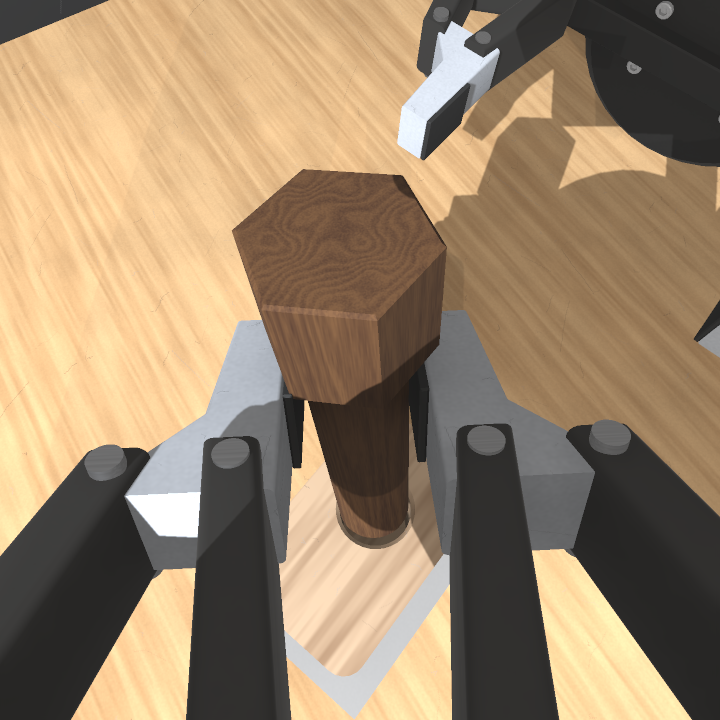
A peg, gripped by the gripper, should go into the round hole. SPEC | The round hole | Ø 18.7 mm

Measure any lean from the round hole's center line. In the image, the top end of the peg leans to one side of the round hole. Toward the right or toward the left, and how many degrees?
Toward the left, 3°

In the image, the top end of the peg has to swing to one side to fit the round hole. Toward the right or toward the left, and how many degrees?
Toward the right, 3°

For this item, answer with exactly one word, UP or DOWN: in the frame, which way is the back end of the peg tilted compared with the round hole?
UP

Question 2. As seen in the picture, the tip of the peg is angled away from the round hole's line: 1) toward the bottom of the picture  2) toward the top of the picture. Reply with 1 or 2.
1
